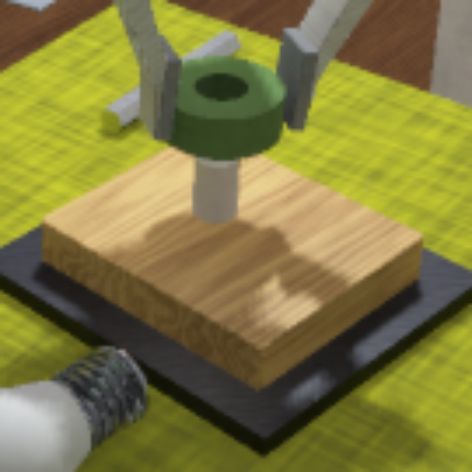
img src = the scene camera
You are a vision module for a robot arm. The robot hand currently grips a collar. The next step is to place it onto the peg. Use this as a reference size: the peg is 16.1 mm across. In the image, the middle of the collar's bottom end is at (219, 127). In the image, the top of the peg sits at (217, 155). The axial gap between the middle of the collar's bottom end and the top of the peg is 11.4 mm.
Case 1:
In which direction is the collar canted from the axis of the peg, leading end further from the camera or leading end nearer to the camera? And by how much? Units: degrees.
nearer, 0.1 degrees
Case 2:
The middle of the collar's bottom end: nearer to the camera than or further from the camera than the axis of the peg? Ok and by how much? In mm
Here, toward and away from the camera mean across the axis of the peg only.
Can't tell exactly from this view: probably between 7.0 mm nearer and 3.0 mm further. I'd look again from closer, or from another side.
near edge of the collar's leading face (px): (218, 161)
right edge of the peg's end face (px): (240, 156)
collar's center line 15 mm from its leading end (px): (221, 89)
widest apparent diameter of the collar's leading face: 125 px
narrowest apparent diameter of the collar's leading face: 65 px
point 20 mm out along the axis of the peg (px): (219, 105)
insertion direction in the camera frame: [0.03, 0.85, 0.52]
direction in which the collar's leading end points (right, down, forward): [0.03, 0.86, 0.52]
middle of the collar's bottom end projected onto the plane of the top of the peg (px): (218, 155)
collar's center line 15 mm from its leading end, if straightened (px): (221, 89)
